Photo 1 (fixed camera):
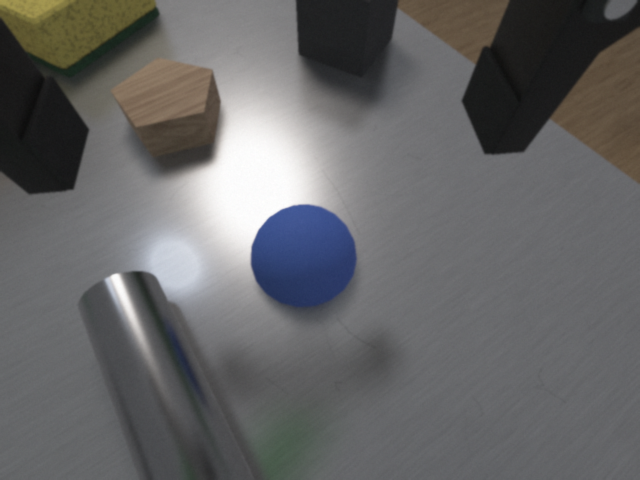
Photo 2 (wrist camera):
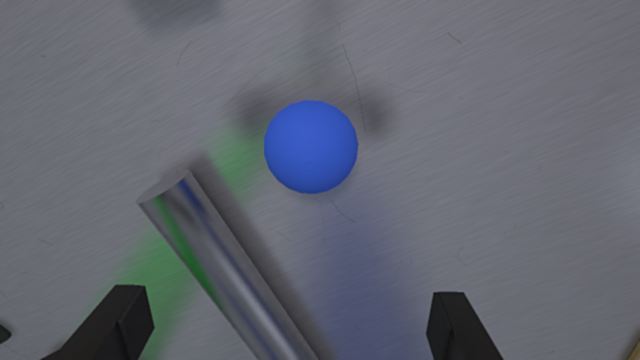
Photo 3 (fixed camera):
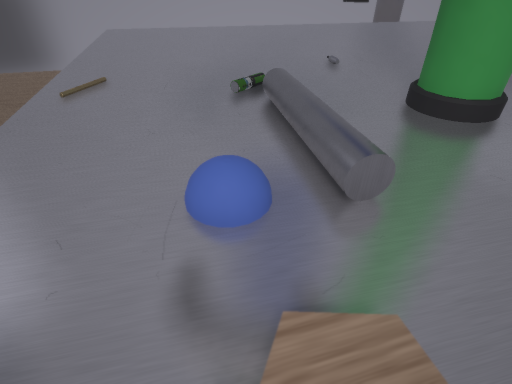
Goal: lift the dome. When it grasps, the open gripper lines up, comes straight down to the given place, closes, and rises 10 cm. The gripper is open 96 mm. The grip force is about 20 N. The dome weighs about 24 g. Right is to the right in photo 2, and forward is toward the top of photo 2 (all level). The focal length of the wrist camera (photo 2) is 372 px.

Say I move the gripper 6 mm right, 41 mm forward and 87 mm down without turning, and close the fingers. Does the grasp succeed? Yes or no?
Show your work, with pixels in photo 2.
Open fingertips: [219, 121] and [407, 125]
Their height above the table: 17 mm
Way in: clear.
The fingers overlap it by 8 mm from their tips.
They meet a corner or a slope.
That's too steep for friction to hold.
Answer: No

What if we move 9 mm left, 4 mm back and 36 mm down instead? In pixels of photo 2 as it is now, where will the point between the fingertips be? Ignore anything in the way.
[275, 255]
